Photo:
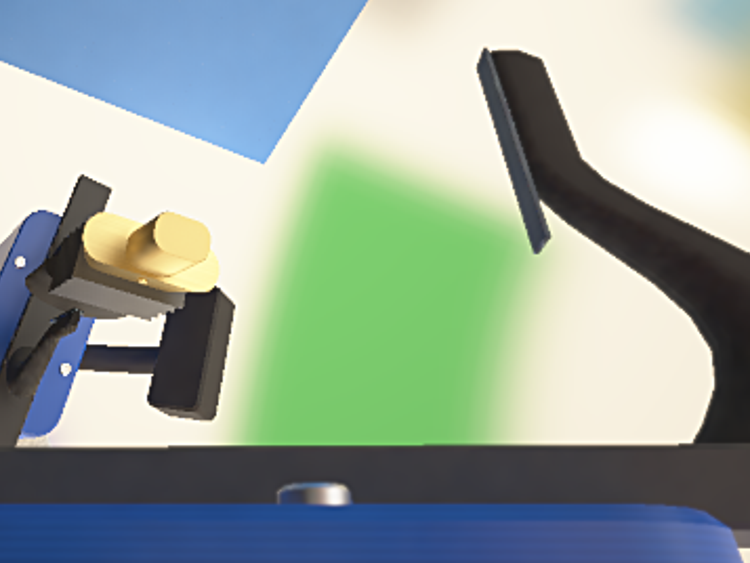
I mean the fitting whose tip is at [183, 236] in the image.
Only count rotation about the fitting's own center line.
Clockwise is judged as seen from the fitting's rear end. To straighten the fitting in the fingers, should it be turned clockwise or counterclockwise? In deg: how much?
6° counterclockwise

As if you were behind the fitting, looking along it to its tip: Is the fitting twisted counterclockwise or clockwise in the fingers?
clockwise

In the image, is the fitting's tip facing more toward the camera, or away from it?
toward
